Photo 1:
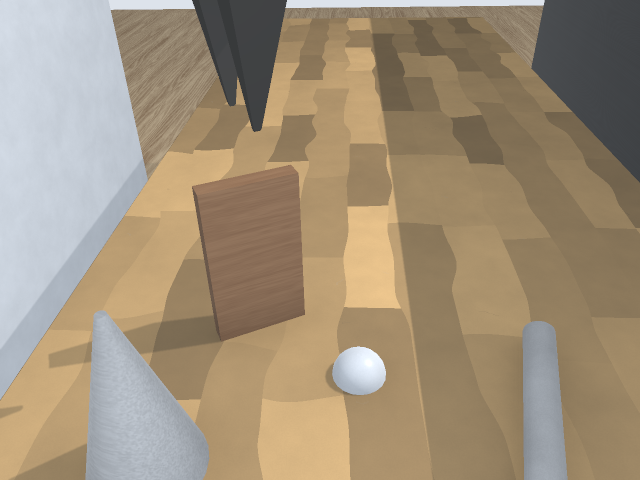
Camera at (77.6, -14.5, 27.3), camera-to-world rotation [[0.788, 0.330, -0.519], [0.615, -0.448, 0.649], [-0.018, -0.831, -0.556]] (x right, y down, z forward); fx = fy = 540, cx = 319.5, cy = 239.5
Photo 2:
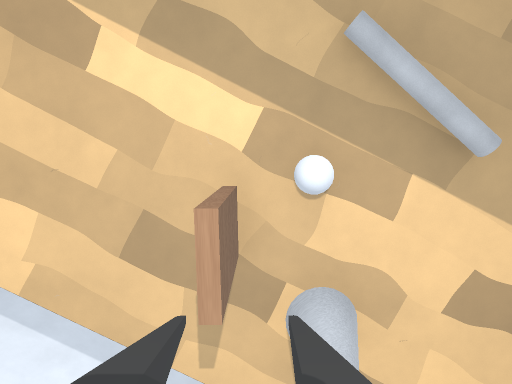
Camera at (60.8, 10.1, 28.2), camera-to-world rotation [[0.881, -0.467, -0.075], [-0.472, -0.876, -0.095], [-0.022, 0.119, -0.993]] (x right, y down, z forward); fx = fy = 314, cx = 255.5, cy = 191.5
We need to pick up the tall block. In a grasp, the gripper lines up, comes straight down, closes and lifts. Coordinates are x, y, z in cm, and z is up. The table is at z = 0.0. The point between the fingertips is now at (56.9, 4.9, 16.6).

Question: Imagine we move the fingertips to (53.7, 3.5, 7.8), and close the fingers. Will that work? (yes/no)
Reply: yes

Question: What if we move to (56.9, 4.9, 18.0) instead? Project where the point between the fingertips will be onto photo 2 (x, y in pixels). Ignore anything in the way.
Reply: (233, 340)

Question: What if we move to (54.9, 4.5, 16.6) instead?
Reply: (198, 349)

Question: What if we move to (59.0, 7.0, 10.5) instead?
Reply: (261, 216)

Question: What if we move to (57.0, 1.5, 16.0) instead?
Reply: (278, 378)

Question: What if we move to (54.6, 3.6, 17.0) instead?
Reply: (201, 378)

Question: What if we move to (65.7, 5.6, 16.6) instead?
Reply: (439, 199)

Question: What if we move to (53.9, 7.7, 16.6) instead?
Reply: (135, 293)
